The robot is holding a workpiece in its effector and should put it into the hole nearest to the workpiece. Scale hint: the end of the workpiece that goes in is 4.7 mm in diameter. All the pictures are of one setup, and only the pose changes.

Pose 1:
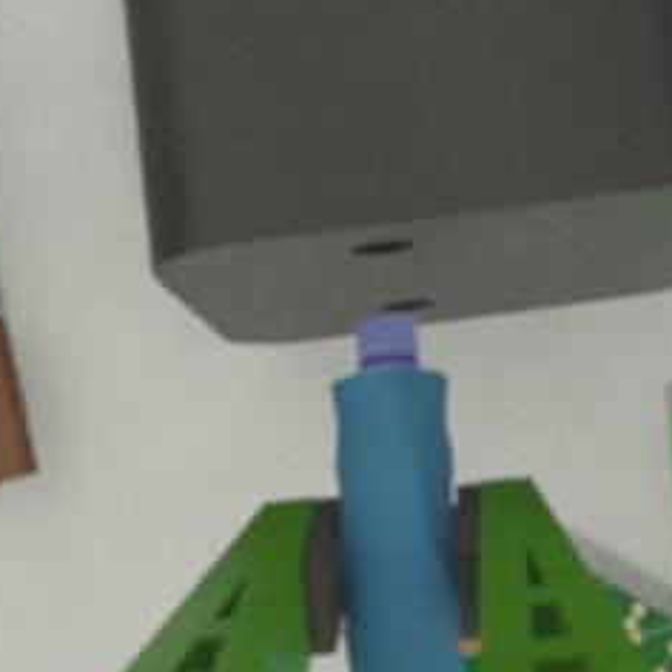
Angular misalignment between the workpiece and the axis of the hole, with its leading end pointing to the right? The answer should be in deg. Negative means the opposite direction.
+3

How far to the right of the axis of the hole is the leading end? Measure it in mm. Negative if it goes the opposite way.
-0.5

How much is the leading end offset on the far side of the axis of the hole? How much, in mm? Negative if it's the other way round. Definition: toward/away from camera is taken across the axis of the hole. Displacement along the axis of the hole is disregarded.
+2.5

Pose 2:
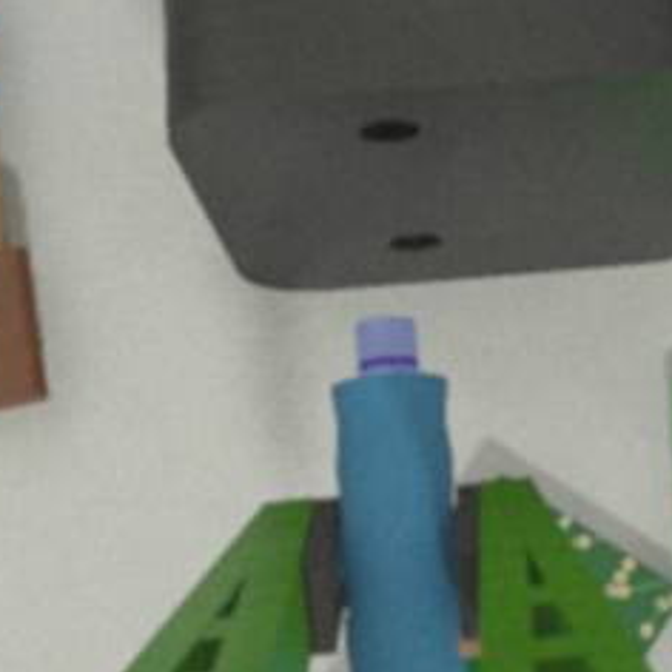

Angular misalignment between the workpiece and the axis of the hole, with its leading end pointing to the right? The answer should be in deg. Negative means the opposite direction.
0

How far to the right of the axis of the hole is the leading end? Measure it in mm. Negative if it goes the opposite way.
-1.3

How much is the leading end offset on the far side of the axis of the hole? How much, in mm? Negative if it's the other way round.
-0.4
